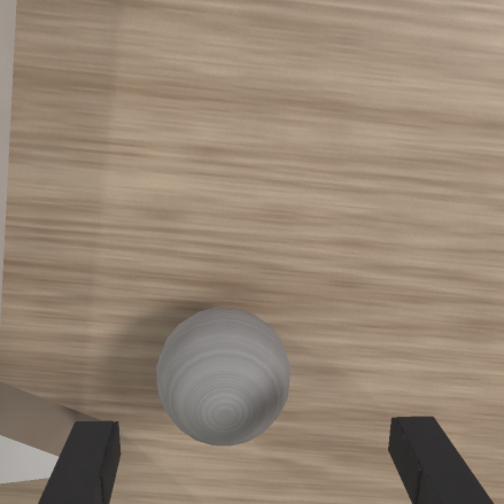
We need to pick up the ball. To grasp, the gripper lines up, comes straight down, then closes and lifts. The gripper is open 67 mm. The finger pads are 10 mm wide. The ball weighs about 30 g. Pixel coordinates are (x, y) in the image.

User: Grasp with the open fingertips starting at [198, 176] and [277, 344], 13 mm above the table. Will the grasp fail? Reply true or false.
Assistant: true
